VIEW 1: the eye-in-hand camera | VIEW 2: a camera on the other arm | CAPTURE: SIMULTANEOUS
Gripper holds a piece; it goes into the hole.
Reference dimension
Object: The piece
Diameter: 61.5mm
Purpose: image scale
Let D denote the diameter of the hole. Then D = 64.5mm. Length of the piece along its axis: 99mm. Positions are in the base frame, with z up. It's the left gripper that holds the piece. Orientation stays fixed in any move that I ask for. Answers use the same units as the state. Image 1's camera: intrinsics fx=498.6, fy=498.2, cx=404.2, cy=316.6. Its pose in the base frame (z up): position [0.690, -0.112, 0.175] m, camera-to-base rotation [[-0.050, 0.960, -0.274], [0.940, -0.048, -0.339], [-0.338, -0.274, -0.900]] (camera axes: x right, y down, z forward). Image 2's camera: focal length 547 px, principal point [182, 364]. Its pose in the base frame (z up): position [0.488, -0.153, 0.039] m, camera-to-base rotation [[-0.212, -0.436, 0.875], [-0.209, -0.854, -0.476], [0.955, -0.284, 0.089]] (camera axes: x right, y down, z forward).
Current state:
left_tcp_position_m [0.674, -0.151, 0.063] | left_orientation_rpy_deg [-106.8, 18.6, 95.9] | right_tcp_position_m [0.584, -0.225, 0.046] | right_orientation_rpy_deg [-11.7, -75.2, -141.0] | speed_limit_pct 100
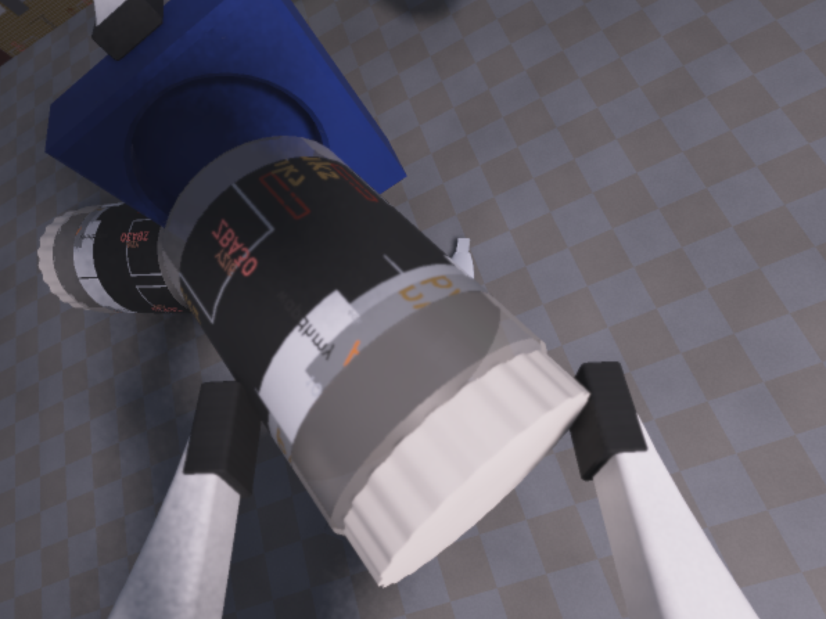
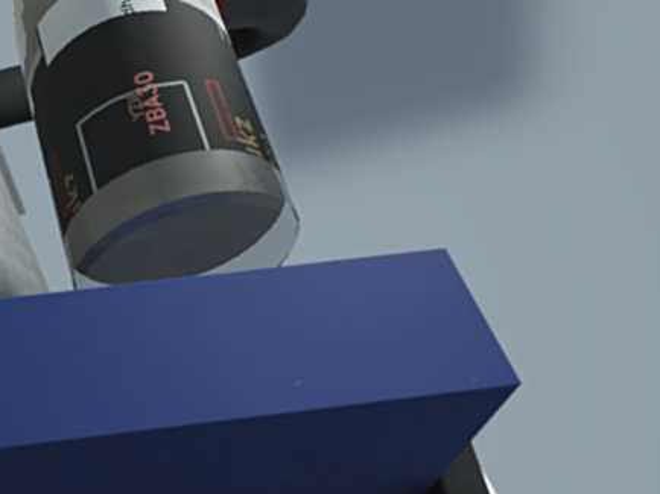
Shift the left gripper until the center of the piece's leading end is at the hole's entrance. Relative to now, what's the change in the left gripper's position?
[-0.030, -0.023, -0.009]
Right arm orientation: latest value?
[-11.7, -75.2, -141.0]
